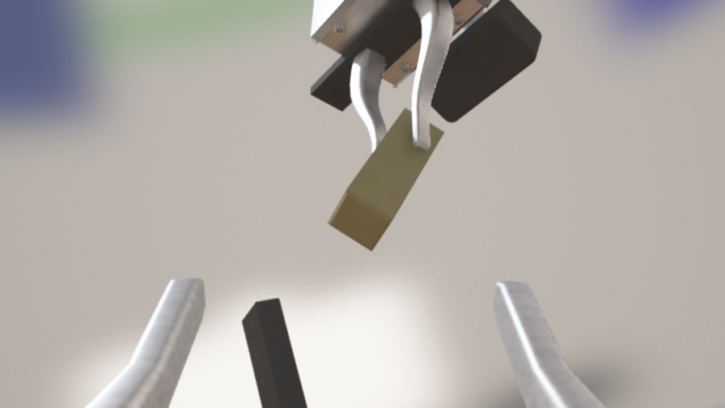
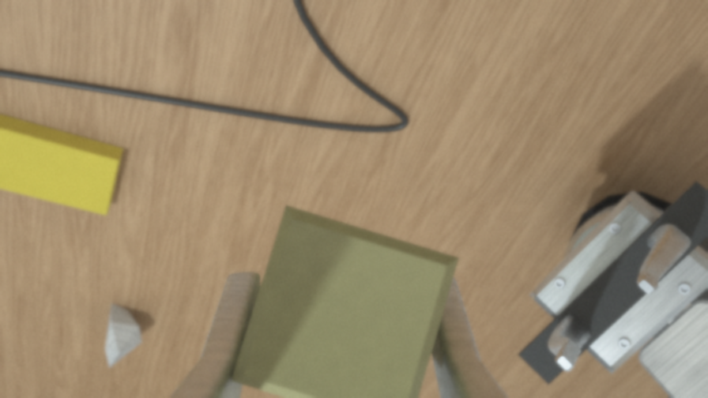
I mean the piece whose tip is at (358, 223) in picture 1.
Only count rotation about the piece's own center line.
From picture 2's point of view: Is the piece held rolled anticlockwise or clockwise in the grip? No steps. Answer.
clockwise

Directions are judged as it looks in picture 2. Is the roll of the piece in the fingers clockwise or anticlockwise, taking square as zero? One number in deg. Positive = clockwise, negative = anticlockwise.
16

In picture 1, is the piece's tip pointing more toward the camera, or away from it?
toward
